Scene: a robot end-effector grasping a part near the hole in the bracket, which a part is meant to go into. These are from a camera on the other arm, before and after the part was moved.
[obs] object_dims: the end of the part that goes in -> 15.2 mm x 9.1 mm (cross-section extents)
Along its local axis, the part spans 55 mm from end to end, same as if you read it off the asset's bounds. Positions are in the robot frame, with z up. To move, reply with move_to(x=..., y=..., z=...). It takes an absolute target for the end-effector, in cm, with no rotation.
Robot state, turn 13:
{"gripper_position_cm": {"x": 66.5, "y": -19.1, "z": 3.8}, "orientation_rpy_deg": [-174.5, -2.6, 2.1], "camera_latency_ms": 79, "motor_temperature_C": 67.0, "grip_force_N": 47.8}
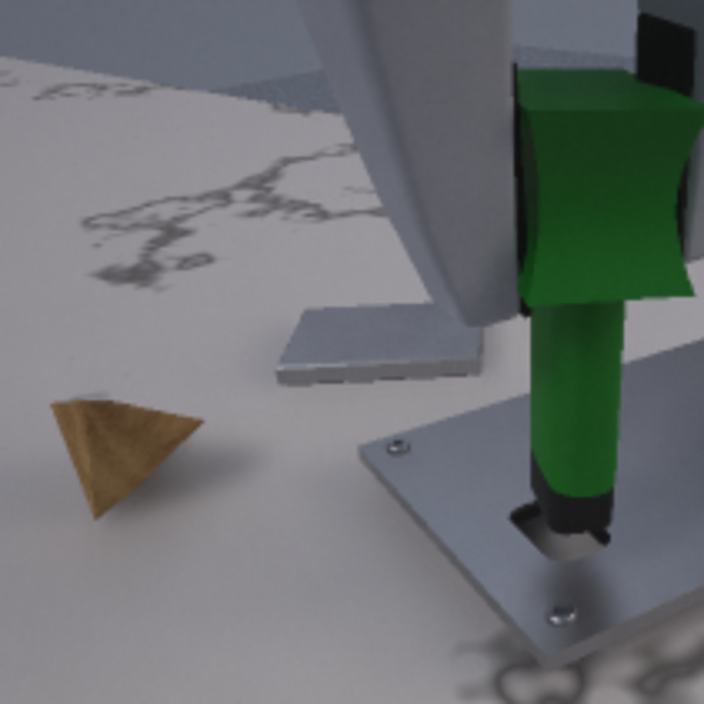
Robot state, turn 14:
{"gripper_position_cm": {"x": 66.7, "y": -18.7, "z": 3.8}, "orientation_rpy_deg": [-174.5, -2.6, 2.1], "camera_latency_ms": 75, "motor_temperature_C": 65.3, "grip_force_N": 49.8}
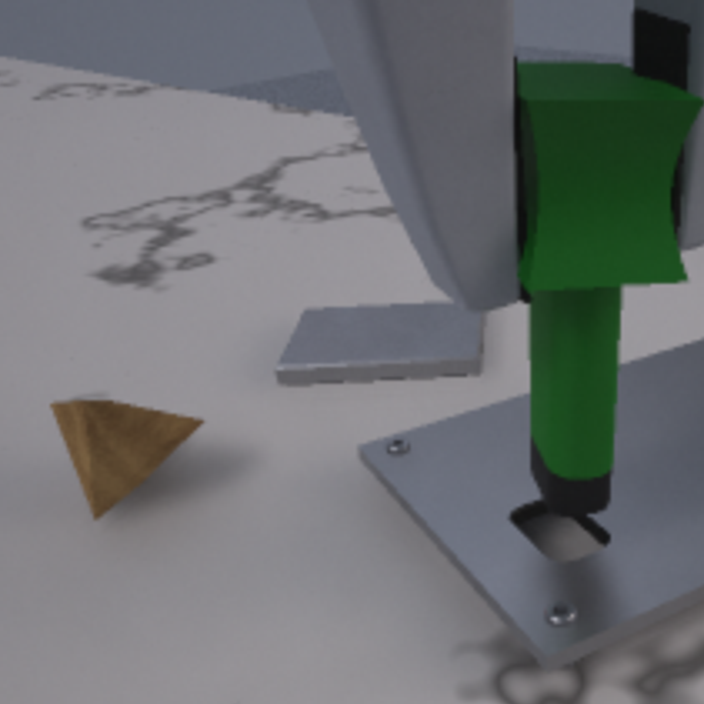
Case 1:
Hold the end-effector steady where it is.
move_to(x=66.7, y=-18.7, z=3.8)
